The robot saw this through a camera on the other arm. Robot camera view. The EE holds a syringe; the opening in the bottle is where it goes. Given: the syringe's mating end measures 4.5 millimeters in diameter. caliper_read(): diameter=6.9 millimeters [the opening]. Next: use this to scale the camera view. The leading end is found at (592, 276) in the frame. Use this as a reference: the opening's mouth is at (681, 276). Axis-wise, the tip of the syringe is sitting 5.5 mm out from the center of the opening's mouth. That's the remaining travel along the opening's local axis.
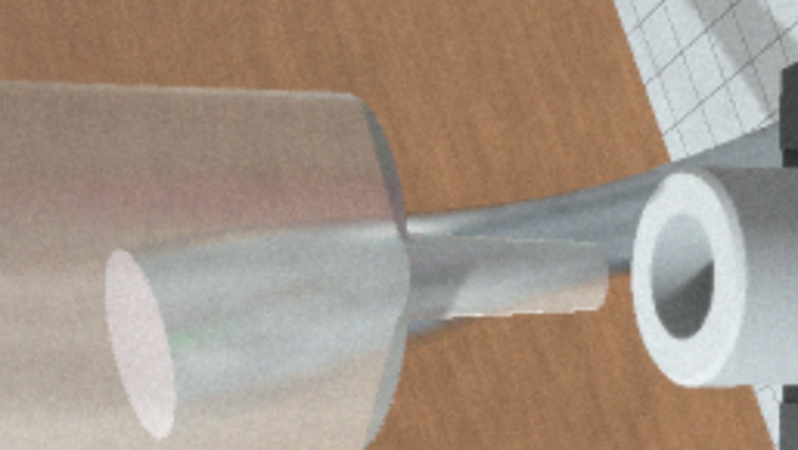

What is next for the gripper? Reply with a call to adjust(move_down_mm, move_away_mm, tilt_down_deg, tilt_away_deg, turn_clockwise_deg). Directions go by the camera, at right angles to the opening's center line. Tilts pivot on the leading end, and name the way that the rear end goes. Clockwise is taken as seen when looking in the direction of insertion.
adjust(0.0, 0.0, 0, 0, 0)

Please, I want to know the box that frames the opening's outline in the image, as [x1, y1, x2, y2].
[650, 212, 714, 339]

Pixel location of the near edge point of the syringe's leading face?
(608, 276)

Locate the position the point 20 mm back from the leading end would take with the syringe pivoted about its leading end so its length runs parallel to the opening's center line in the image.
(236, 276)

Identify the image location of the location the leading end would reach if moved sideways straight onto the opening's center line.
(592, 276)

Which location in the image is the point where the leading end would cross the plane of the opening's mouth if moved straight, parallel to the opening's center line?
(681, 276)
